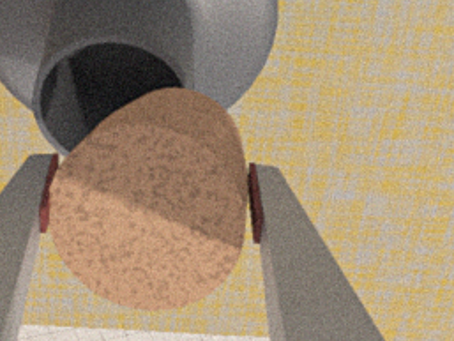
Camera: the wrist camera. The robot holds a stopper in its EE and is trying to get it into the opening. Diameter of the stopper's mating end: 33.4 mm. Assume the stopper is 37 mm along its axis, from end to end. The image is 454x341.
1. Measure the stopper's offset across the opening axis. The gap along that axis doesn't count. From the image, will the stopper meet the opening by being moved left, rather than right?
Yes

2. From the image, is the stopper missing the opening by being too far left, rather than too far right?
No

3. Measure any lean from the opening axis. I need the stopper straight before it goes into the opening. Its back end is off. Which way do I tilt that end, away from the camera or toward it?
Away from the camera.

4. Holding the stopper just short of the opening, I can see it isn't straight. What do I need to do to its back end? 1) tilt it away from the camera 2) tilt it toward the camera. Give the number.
1

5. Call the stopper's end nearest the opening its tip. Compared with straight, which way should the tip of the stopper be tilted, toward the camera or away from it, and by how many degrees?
Toward the camera, 15.7°

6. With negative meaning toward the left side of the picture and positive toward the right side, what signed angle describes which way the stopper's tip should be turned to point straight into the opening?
-10.1°

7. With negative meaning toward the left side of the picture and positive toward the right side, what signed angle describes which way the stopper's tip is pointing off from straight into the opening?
+10.1°
